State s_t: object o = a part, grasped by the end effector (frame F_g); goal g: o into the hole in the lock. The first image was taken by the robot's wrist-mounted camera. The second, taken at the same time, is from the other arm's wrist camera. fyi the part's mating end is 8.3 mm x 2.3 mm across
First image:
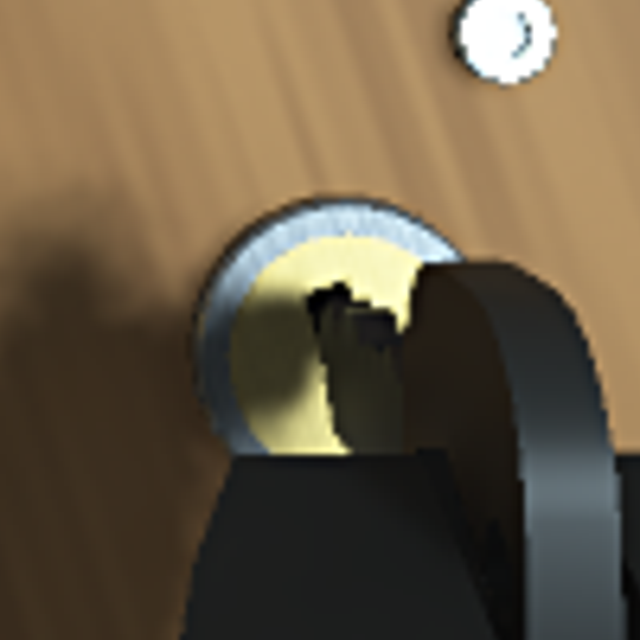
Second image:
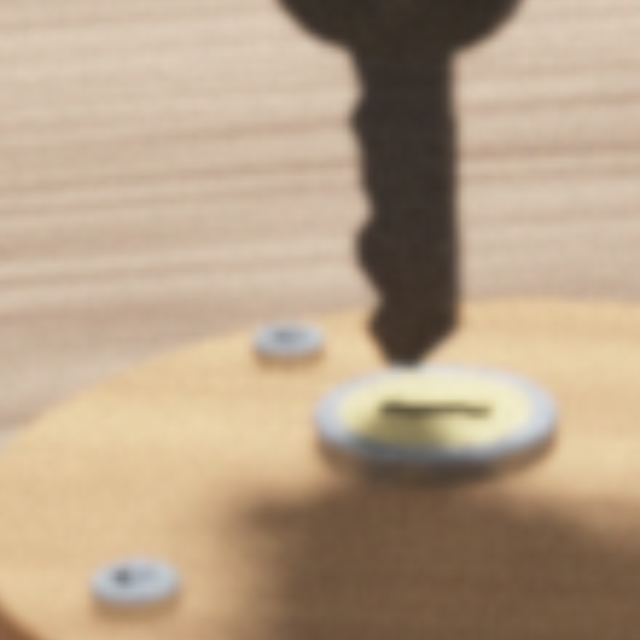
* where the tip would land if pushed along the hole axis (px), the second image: (408, 410)
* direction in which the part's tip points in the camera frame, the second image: [0.06, 0.90, 0.42]

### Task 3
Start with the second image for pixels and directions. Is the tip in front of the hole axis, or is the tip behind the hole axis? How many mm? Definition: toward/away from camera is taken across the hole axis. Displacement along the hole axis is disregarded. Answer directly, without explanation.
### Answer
in front, 0.2 mm

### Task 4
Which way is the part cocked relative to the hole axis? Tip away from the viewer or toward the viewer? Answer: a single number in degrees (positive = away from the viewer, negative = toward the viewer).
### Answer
0
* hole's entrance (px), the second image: (435, 409)
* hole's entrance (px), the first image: (349, 358)
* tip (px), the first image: (341, 342)

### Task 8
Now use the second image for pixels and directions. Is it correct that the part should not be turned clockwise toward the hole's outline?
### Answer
Yes

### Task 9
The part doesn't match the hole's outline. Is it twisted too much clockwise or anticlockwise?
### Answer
clockwise
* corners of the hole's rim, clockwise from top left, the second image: (380, 399), (497, 404), (491, 419), (373, 413)
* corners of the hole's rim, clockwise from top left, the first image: (301, 293), (346, 277), (397, 422), (351, 438)

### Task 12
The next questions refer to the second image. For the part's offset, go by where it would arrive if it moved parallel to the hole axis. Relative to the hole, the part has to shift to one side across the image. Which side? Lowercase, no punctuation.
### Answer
right
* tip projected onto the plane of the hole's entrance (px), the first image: (329, 329)
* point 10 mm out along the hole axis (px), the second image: (432, 281)
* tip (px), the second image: (406, 365)
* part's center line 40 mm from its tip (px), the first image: (546, 580)
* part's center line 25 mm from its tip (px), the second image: (396, 34)
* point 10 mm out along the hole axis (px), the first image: (385, 400)

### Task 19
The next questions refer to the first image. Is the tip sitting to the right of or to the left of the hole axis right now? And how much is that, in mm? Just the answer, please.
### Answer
left, 1.1 mm

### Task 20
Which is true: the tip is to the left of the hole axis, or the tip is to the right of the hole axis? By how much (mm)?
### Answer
left, 1.1 mm
